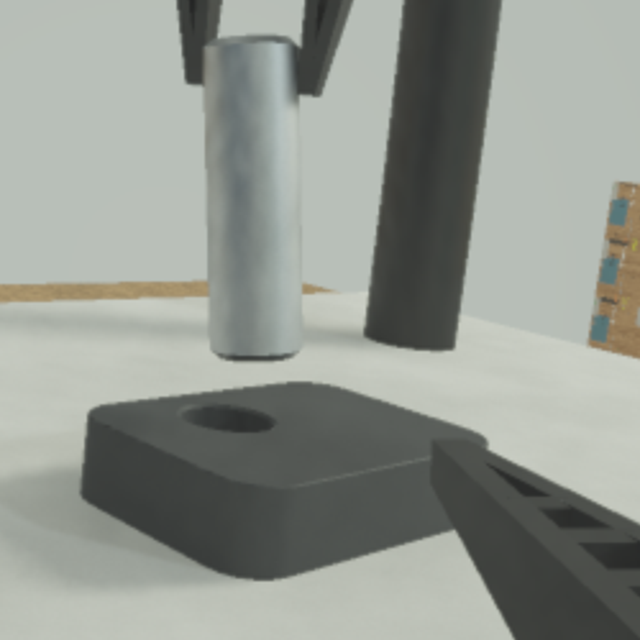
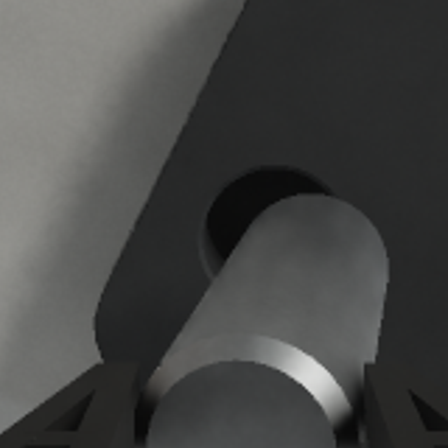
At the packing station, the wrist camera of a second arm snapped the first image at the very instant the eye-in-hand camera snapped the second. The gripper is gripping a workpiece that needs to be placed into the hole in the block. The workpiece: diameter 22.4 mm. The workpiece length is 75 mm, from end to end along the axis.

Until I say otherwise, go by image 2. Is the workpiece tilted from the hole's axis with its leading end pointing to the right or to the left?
Right

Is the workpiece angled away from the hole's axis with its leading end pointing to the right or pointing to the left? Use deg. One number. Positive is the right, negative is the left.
8

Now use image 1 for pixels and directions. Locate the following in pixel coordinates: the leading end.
(256, 356)

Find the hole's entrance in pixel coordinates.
(226, 417)

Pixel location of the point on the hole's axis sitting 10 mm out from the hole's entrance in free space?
(231, 377)

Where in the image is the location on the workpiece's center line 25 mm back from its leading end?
(254, 252)

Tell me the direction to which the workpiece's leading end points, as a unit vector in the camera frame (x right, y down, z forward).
[0.03, 0.99, 0.10]

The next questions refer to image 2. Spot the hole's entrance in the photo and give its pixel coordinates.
(274, 239)

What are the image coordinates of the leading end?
(313, 265)

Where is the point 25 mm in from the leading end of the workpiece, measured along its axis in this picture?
(295, 310)

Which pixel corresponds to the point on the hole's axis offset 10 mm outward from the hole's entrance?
(275, 254)

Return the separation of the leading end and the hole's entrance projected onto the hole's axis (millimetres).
16

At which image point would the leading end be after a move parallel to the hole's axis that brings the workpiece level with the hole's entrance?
(308, 240)

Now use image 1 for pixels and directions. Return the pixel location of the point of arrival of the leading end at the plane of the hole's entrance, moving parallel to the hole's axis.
(248, 422)

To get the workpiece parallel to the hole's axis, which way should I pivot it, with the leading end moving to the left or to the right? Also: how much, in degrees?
8° left
